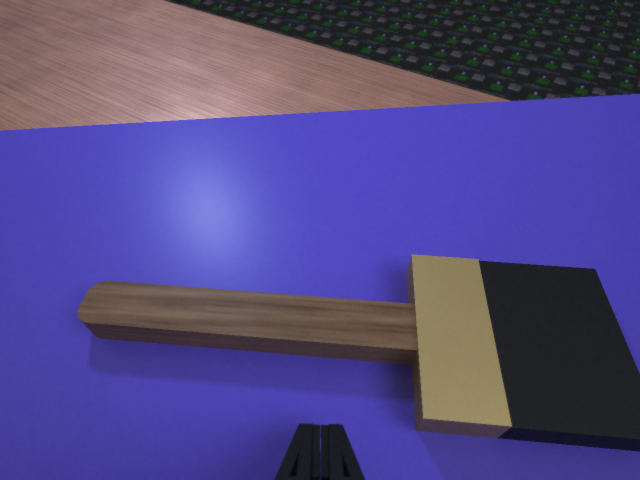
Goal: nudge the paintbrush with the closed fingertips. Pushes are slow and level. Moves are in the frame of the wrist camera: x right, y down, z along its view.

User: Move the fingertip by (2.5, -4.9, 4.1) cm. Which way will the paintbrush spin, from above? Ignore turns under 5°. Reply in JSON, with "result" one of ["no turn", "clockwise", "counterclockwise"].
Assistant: {"result": "clockwise"}

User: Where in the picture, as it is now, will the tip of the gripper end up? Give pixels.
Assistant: (382, 272)

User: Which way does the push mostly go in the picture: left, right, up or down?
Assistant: up

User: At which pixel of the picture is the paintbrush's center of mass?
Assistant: (415, 334)

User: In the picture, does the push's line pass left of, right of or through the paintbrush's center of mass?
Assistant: Left of it
